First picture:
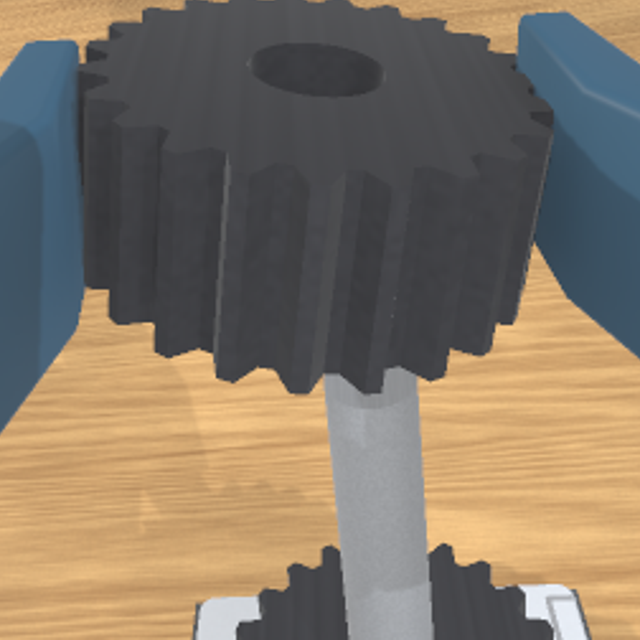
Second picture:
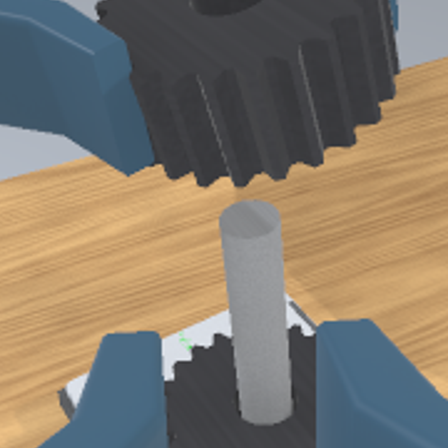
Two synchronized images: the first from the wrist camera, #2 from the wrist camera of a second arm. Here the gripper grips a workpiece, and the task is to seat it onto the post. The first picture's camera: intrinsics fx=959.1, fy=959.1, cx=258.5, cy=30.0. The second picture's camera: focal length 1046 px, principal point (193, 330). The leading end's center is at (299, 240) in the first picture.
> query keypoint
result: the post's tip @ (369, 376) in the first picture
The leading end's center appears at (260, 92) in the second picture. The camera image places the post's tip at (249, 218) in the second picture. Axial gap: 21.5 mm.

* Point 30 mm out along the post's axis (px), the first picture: (351, 146)
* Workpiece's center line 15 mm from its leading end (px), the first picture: (312, 114)
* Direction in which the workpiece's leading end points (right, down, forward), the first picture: [-0.07, 0.93, 0.35]
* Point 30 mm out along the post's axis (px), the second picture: (236, 71)
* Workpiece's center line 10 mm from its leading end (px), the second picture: (246, 43)
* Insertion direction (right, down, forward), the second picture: [0.11, 0.71, 0.70]
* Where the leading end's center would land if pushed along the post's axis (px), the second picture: (267, 193)
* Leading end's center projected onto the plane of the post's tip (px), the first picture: (316, 404)

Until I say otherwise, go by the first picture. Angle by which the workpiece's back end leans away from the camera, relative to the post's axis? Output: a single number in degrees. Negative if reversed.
-1

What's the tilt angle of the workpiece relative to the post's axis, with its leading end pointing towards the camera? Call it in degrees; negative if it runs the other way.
-1

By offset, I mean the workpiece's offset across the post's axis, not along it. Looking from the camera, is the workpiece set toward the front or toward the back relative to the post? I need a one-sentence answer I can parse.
It is set toward the front.

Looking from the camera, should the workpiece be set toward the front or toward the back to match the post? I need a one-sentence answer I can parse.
It should be set toward the back.

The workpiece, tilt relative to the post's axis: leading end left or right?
Left

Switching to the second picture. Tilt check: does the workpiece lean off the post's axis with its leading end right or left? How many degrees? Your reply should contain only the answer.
9 deg right

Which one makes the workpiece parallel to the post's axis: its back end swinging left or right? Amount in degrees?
9 deg right
